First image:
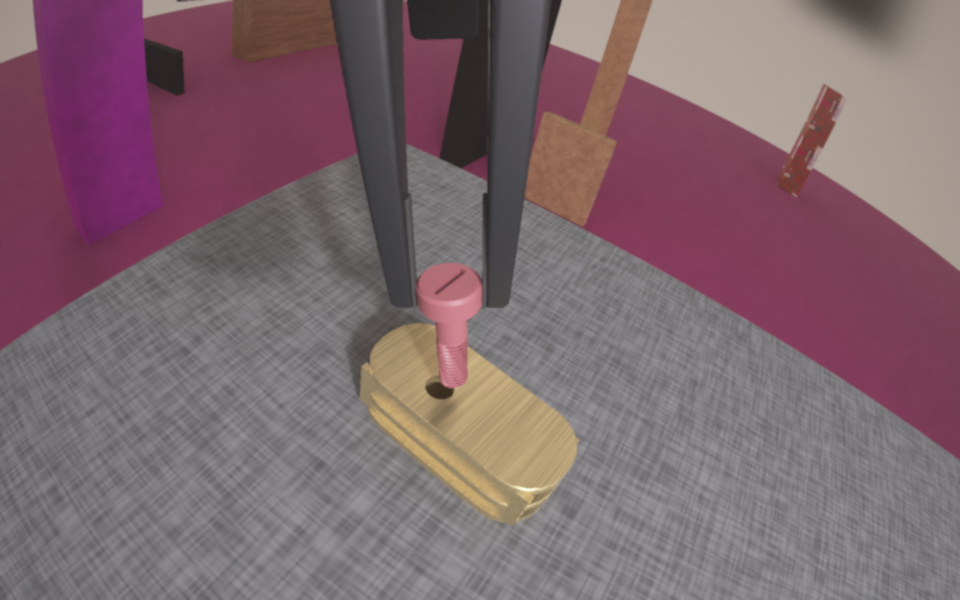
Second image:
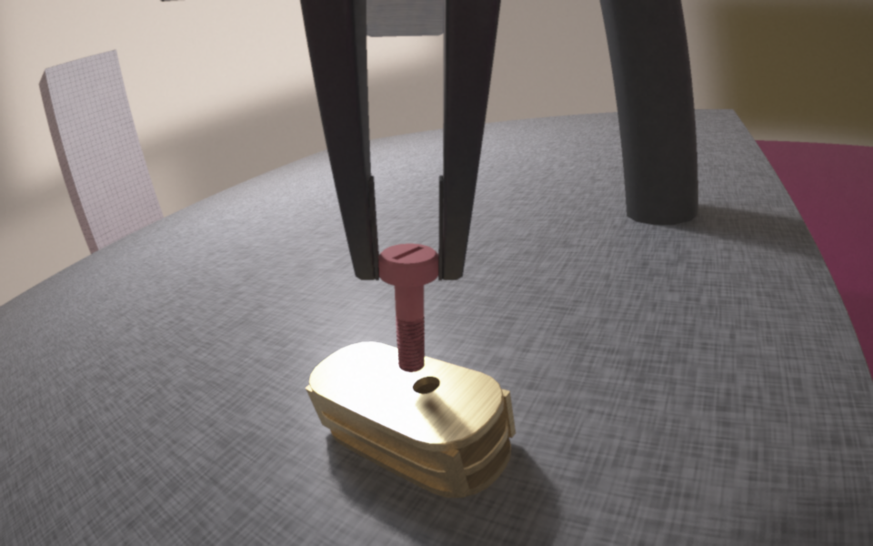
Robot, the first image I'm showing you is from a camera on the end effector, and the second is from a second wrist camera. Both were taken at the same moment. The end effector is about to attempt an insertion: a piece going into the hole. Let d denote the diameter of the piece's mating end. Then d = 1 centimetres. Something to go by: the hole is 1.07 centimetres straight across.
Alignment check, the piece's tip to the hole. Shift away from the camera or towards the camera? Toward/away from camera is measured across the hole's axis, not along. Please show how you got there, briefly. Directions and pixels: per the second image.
The second image: tip at (411, 365), hole at (426, 384)
The first image: tip at (453, 377), hole at (439, 387)
Let g be the gap along the axis, d the offset away from the second image's camera, and s the offset to the right in the second image
s ≈ -3.2 mm
In the second image it looks 8.1 mm out along the axis: 0.8 g + 0.6 d + 0.01 s = 8.1
In the first image it looks 4.5 mm out along the axis: 0.62 g - 0.74 d - 0.26 s = 4.5
Solving: g = 8.5 mm, d = 2.2 mm
Final answer: Towards
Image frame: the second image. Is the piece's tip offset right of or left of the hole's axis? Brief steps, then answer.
Tip at (411, 365), hole at (426, 384)
Gap along the axis ≈ 8.5 mm
Pushed straight in, it lands at (416, 383)
Its miss has a component of 8.9 px left
Scale that way ≈ 2.73 px/mm
Offset = 8.9 / 2.73 = 3.3 mm
Final answer: Left
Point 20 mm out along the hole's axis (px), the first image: (449, 351)
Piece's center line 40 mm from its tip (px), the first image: (449, 289)
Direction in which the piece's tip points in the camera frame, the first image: [0.00, 0.74, 0.67]
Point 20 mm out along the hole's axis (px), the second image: (413, 339)
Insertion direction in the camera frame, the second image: [0.20, 0.89, 0.40]
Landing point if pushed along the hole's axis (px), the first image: (449, 392)
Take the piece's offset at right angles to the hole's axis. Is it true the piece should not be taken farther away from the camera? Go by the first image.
No
